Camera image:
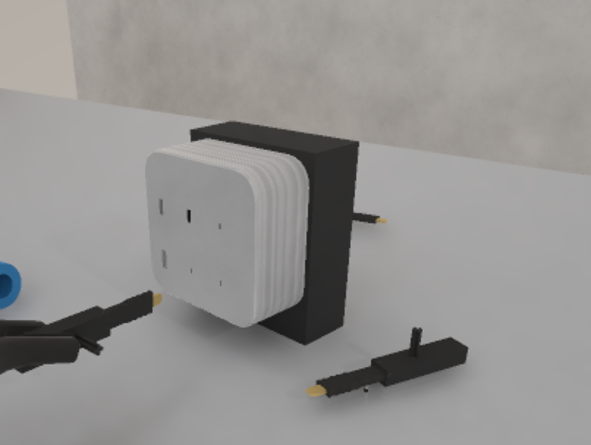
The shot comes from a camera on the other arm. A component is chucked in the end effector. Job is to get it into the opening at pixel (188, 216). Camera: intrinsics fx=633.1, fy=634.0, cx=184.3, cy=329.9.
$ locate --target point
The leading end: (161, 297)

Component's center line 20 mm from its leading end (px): (119, 314)
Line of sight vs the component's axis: 46°
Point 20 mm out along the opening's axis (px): (144, 229)
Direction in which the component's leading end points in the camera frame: [0.64, -0.31, 0.70]
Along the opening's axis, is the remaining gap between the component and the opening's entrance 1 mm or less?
No
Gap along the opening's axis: 21.9 mm
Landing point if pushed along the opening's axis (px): (208, 279)
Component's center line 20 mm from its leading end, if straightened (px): (113, 315)
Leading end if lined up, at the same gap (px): (139, 231)
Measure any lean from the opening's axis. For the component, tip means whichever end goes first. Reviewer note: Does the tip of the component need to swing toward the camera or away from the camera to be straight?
The tip needs to swing 11° toward the camera.
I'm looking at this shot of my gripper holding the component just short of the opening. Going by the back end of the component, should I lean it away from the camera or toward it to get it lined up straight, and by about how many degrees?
Away from the camera, 11°
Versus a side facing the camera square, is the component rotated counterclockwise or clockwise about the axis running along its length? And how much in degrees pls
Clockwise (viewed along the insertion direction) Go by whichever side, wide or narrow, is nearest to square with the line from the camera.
Unclear from this view: somewhere between 48° clockwise and 4° counterclockwise. A closer look or another angle would help.
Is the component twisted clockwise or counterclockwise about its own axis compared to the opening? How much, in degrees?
Unclear from this view: somewhere between 30° clockwise and 21° counterclockwise. A closer look or another angle would help.
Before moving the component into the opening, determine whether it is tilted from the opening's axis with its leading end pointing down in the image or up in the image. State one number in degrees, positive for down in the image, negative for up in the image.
0
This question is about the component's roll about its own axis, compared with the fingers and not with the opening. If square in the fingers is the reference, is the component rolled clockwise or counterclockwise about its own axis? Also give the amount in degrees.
Hard to tell from this view: probably between 13° clockwise and 38° counterclockwise. I'd look again from closer, or from another side.
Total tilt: 11°
